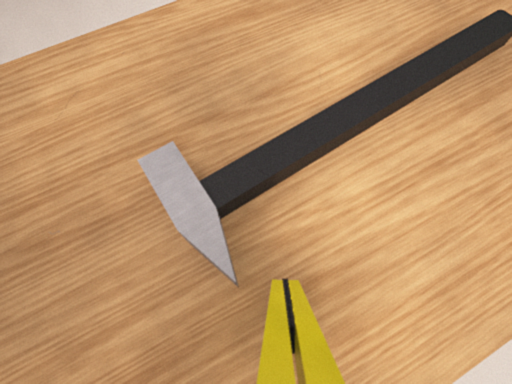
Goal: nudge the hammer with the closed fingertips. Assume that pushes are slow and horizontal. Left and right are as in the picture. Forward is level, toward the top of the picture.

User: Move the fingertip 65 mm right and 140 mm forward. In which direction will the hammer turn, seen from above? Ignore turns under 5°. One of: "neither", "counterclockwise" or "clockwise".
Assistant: counterclockwise

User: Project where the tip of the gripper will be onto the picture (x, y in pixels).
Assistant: (376, 65)

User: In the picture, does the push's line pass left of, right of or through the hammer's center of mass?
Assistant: Right of it

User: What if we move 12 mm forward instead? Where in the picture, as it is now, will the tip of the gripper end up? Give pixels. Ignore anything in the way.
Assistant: (283, 263)

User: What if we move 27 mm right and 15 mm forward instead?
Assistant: (338, 256)
